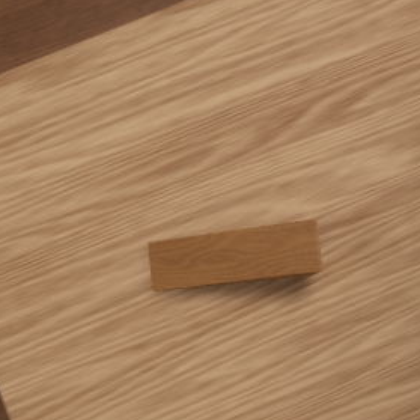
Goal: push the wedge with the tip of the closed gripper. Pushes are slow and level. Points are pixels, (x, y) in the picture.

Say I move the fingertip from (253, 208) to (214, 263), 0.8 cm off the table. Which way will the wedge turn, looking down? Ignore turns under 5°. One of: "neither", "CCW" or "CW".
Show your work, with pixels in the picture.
In the picture, it goes mostly down.
The center of mass is at (253, 255).
The push's line passes left of the center of mass.
Pushing down, left of the center of mass, turns it counterclockwise.
Answer: CCW
